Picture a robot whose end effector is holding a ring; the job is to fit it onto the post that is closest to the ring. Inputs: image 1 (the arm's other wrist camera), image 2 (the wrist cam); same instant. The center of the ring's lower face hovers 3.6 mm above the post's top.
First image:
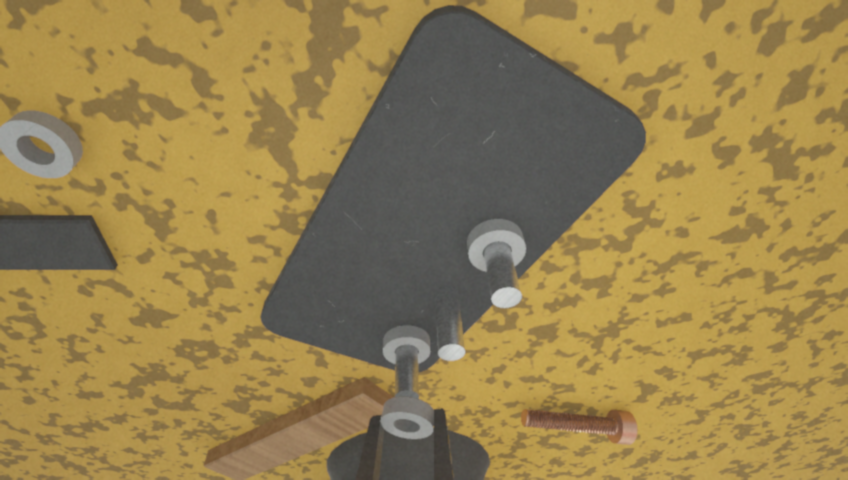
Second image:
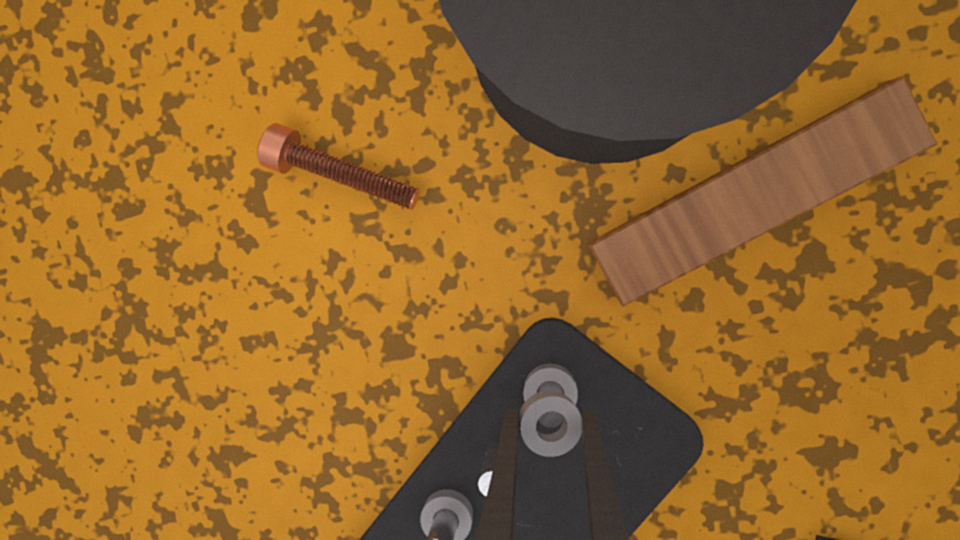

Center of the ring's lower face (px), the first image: [409, 409]
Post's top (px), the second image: [550, 414]
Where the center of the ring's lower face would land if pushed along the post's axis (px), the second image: [548, 413]
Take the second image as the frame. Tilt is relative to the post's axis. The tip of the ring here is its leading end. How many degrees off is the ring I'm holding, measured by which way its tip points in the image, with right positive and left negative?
-10°
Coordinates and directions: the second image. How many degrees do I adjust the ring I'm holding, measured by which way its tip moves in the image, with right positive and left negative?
10°
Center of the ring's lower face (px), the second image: [548, 419]
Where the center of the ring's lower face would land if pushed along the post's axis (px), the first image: [409, 397]
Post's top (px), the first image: [406, 397]
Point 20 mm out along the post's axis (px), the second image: [551, 450]
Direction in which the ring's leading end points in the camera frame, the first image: [0.14, -0.67, 0.73]
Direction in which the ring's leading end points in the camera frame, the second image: [-0.07, -0.12, 0.99]
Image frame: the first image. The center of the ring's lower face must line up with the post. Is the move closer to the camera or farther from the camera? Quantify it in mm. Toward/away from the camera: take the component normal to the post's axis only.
0.0 mm
